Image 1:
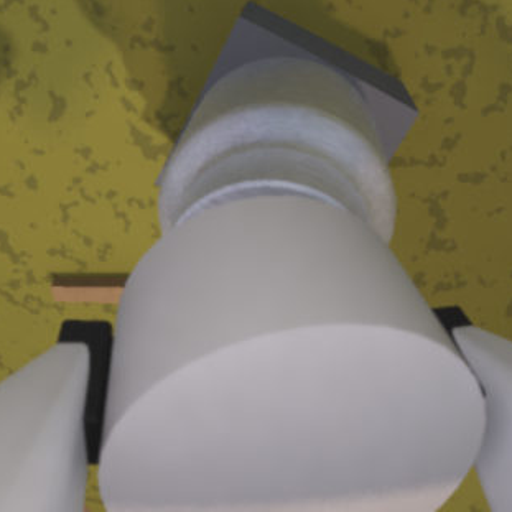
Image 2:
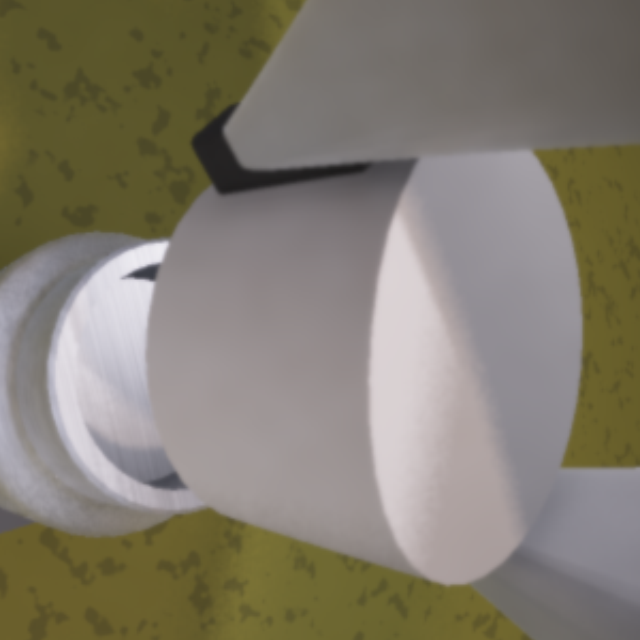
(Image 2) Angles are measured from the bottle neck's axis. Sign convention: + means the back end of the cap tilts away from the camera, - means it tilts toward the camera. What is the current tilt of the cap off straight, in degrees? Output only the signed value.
+9
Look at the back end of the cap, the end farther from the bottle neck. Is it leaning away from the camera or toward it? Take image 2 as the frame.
Away
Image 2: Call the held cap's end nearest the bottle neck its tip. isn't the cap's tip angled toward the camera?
yes
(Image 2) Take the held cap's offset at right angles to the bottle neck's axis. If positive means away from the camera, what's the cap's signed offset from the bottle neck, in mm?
+5 mm
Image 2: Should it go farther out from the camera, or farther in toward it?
Farther in toward the camera, 5 mm.
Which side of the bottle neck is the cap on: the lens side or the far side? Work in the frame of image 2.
the far side
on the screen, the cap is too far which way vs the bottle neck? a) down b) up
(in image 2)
b
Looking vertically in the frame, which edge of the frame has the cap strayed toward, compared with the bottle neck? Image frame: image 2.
The top edge
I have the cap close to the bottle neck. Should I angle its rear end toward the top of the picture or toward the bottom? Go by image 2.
Top
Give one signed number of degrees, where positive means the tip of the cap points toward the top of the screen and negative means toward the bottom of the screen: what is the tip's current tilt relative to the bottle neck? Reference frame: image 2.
9
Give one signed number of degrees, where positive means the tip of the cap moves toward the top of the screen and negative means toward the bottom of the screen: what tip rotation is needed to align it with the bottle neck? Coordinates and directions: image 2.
-9
